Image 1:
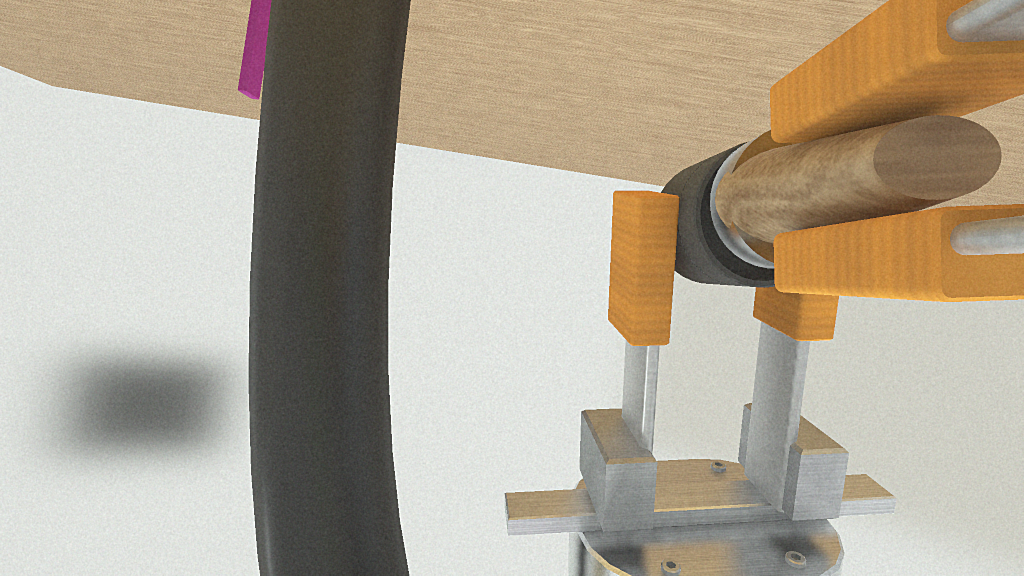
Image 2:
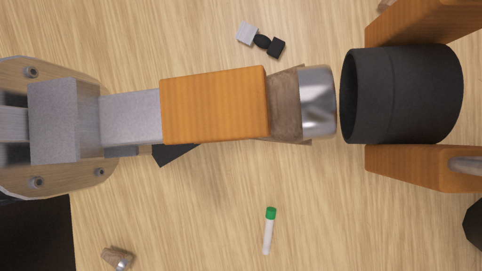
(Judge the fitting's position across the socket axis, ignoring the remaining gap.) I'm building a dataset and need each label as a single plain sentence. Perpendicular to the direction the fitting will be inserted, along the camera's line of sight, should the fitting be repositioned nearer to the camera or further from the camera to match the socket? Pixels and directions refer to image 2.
It should be repositioned nearer to the camera.
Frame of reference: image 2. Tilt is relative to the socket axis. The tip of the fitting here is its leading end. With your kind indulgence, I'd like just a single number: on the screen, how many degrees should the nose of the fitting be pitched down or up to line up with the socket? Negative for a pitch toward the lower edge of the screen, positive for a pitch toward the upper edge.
-5.0°
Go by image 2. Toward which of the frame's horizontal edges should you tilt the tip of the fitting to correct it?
Toward the bottom edge
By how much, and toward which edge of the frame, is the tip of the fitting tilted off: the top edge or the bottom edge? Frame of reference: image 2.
5.0° toward the top edge
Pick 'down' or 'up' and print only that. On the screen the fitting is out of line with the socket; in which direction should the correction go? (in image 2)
up
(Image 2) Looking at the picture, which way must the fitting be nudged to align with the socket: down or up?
Up
